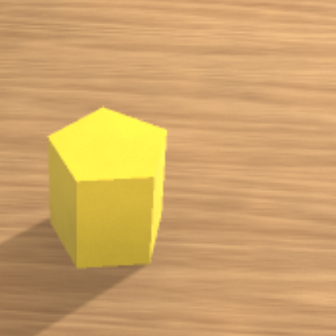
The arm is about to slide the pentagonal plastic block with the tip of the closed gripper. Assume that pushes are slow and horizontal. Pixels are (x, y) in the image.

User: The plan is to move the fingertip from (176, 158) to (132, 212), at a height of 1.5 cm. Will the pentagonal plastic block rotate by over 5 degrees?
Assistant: Yes

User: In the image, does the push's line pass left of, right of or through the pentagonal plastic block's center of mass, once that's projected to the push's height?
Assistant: Right of it

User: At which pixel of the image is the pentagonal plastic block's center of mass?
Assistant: (108, 189)
